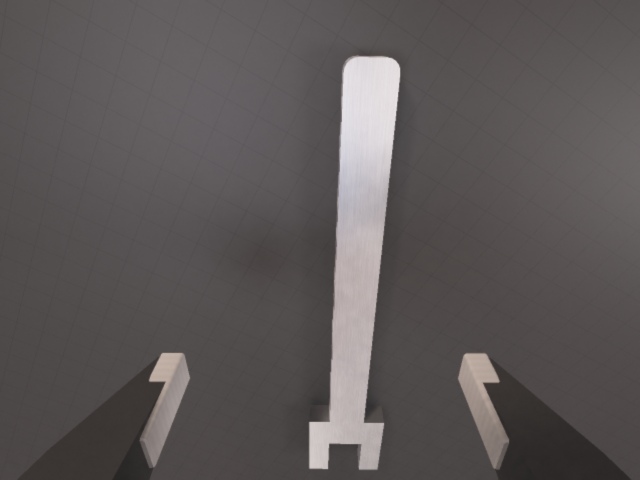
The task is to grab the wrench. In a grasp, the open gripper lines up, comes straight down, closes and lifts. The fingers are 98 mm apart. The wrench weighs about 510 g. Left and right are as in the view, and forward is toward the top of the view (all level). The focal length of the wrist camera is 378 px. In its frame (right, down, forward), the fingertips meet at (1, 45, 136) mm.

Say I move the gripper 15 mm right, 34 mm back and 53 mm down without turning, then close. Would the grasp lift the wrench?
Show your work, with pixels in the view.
Open fingertips: (258, 334) and (444, 335)
Their height above the table: 6 mm
Way in: clear.
The fingers overlap it by 5 mm from their tips.
Width at the pads: 19 mm
Once gripped, the pads press on it head-on.
Weight: about 510 g
Center of mass: (351, 334), 0 mm horizontally from the middle of where it's gripped
The pads can hold that.
Answer: Yes.
